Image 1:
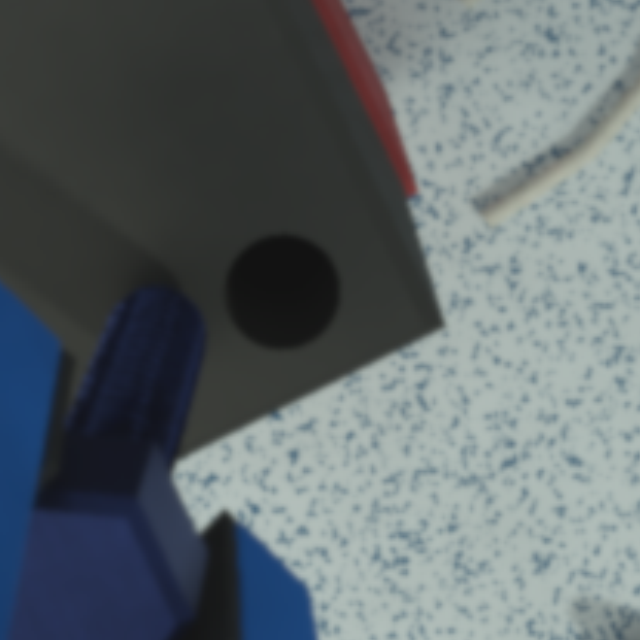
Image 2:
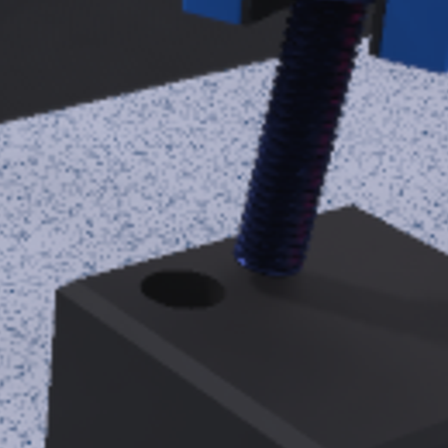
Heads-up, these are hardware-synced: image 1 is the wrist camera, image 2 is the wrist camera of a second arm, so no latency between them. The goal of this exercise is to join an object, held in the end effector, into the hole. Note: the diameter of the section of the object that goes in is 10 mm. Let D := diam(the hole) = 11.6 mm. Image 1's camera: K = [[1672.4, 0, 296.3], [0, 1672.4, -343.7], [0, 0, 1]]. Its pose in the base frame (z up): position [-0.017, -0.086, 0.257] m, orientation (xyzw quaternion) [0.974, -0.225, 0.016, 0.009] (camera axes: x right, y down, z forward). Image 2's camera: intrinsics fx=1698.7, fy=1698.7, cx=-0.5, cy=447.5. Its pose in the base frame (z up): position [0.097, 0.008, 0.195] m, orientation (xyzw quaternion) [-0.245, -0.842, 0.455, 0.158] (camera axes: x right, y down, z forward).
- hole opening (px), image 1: (282, 292)
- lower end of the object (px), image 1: (157, 333)
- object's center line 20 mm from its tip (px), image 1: (126, 425)
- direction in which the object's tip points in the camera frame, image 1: [0.05, 0.01, 1.00]
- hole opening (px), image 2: (183, 289)
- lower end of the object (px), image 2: (267, 261)
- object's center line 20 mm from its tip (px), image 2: (300, 124)
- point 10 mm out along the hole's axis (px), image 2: (190, 221)
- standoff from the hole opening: 2.4 mm
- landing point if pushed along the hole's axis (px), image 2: (265, 277)
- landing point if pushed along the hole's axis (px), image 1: (158, 323)
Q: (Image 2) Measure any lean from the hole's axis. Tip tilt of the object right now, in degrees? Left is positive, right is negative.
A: +5°
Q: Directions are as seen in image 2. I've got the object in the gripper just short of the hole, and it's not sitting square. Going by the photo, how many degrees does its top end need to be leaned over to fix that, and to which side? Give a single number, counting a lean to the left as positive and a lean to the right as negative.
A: 5°
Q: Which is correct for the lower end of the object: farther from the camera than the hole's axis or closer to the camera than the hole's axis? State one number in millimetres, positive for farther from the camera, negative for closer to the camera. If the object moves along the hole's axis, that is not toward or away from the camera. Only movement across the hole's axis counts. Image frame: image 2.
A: 6.5
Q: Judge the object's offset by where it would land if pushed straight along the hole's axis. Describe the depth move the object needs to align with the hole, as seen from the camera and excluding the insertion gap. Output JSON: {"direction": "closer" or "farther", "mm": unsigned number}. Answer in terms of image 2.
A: {"direction": "closer", "mm": 6.5}
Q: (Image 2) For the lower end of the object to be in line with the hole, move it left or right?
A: left
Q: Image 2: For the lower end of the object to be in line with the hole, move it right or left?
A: left
